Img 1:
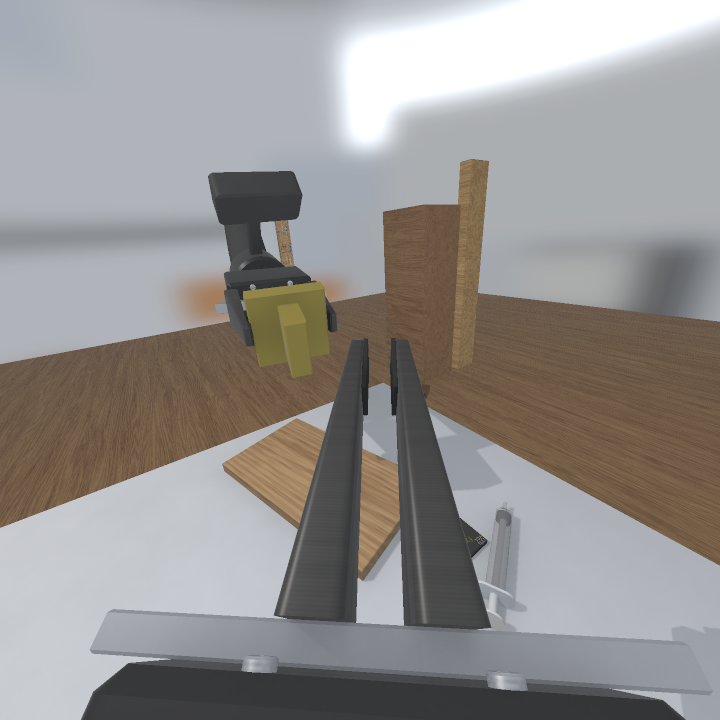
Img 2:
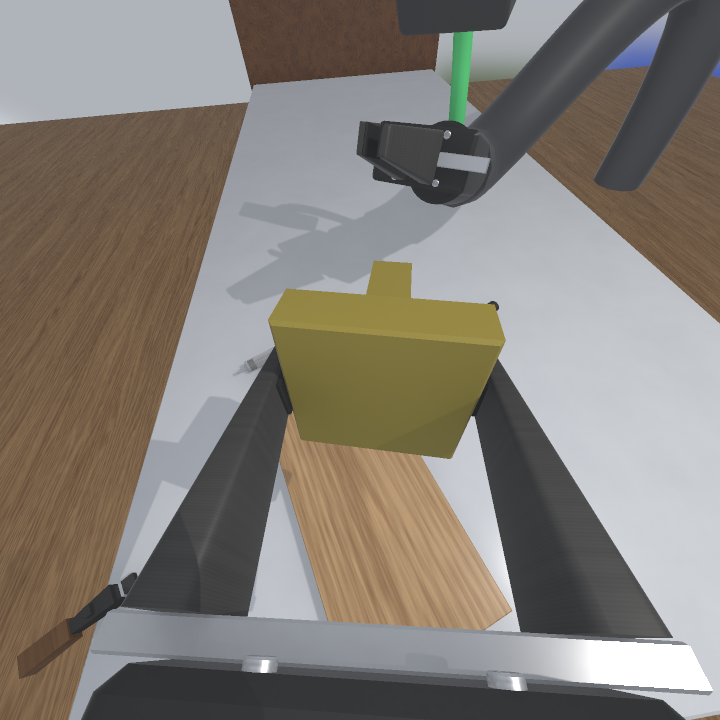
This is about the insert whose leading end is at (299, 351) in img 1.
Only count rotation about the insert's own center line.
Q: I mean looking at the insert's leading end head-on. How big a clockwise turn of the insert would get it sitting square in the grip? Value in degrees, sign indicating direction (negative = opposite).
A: 3
